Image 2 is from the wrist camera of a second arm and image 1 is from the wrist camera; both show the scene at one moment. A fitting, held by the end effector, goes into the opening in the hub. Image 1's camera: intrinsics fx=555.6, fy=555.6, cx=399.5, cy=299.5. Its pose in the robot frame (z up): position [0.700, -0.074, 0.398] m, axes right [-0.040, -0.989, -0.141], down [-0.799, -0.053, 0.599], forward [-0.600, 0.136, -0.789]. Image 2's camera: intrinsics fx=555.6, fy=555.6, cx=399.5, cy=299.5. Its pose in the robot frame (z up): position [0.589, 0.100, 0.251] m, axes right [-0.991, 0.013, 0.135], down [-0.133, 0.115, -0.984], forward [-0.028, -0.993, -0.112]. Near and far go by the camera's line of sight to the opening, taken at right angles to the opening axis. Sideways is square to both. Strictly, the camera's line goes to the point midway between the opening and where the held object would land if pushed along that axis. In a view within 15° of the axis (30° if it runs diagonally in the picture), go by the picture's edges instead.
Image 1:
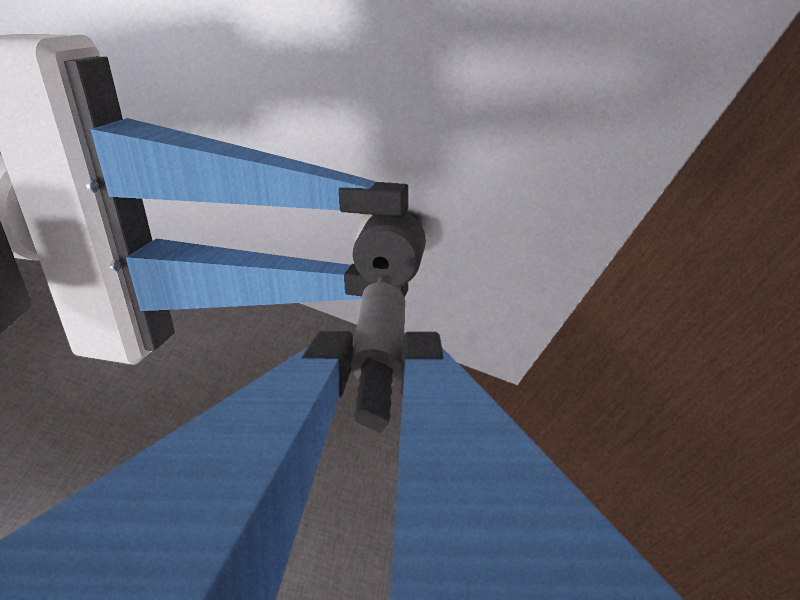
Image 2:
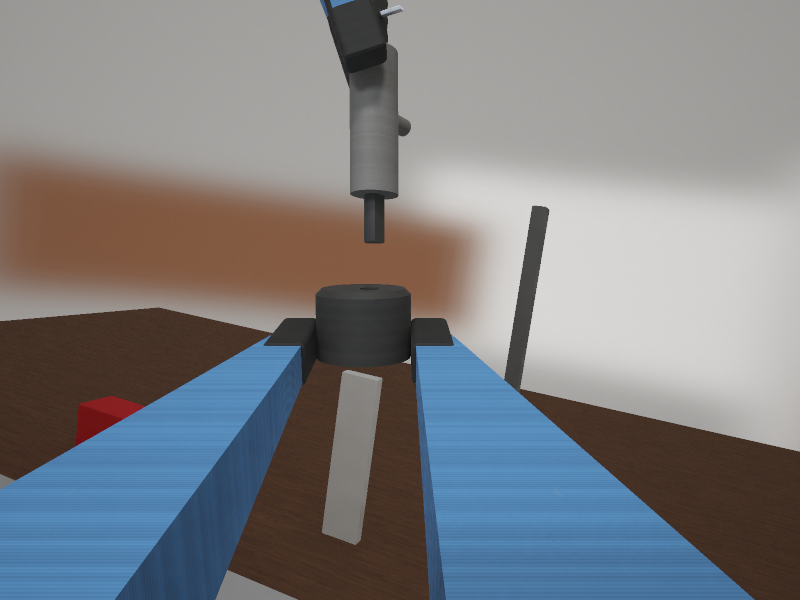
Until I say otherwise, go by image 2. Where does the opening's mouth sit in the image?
(371,288)

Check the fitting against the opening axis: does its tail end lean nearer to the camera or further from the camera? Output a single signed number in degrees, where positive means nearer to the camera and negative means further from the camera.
-7

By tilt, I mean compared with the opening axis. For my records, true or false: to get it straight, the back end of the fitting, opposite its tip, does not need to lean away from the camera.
True

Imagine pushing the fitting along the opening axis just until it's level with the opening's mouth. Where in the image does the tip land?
(375,287)

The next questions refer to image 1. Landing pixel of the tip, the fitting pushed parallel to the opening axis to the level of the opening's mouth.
(391,267)

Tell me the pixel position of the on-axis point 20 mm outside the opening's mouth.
(369,290)

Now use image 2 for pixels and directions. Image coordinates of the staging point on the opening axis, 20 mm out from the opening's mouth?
(370,208)

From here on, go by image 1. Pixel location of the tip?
(385,282)

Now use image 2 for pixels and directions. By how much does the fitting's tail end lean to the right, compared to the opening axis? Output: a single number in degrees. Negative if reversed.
0

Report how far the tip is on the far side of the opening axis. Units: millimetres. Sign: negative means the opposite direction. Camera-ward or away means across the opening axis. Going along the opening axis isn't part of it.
+3.9

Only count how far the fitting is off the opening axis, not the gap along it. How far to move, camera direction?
3.9 mm toward the camera.

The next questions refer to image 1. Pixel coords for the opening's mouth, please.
(380,264)

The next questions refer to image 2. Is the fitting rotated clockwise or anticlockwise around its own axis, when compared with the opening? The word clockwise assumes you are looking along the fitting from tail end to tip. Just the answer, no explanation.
clockwise

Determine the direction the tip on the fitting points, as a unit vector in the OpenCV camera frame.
[0.01, 1.00, -0.01]

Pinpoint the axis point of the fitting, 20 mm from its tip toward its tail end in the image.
(374,164)

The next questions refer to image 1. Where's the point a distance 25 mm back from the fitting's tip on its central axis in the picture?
(381,320)

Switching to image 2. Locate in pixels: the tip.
(374,242)

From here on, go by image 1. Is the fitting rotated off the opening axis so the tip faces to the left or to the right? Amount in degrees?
left, 7°
